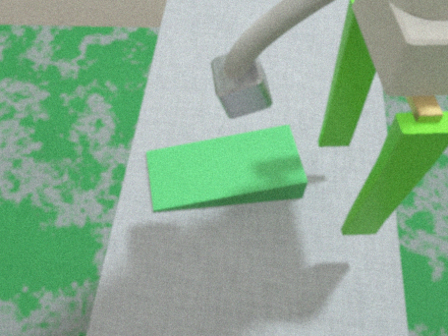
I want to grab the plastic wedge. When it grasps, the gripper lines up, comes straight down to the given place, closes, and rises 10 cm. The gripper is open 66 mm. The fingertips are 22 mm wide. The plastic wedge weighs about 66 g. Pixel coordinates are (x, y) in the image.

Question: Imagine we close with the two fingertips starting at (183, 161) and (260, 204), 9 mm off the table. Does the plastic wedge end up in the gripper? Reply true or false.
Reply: false
